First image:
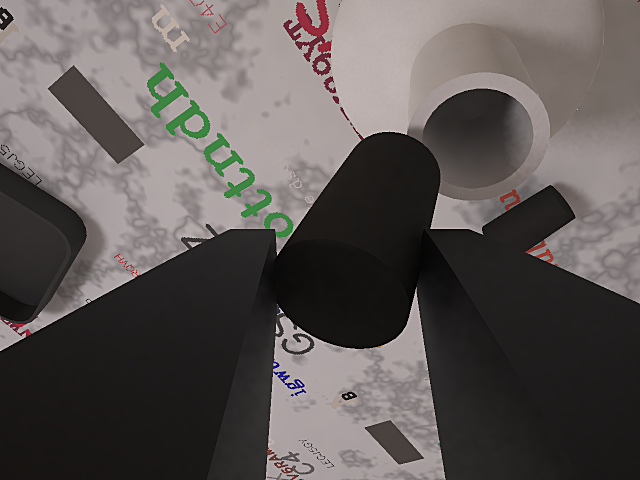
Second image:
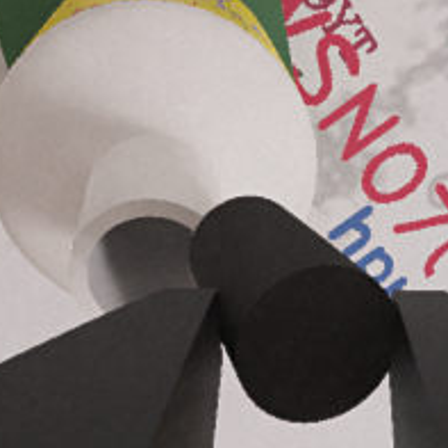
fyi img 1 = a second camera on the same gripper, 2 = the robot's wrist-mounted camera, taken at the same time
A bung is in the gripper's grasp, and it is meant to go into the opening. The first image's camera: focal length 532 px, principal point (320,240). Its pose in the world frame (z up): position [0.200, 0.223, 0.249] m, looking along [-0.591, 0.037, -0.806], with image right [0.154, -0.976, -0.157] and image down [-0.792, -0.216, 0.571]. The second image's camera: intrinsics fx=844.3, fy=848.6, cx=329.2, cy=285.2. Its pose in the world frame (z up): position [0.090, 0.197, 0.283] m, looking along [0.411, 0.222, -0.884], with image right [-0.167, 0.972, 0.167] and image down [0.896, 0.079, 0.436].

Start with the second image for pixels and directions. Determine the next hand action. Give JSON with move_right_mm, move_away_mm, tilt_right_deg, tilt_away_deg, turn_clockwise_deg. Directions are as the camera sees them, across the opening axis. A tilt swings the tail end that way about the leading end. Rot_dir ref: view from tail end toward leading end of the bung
{"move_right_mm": -16.7, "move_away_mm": 6.1, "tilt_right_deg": -10, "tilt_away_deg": 3, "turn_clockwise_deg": 0}
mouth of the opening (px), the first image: (476,141)
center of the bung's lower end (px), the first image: (392,175)
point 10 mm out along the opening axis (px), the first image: (480,162)
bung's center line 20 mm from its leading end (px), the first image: (367,230)
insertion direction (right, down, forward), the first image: [0.16, -0.57, 0.81]
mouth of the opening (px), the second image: (152,275)
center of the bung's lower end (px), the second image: (246,251)
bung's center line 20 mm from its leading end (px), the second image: (279,294)
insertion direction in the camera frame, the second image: [-0.17, -0.44, 0.88]
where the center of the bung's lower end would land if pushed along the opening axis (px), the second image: (243,238)
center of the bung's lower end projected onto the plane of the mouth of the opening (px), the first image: (394,162)
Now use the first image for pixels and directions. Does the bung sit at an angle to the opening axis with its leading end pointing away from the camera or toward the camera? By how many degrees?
2° toward
